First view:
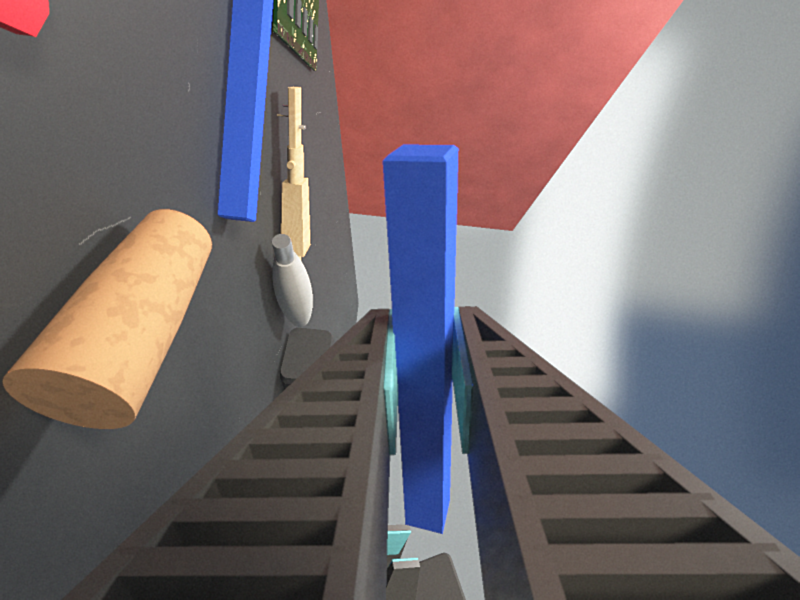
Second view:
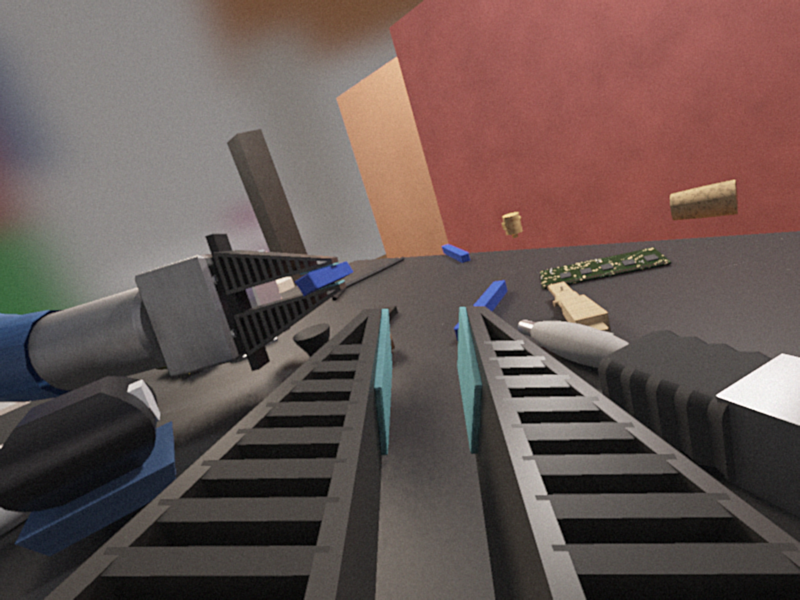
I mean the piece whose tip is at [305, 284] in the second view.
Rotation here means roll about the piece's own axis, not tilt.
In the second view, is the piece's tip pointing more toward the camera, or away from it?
toward
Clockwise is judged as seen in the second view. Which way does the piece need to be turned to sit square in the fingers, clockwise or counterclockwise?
clockwise
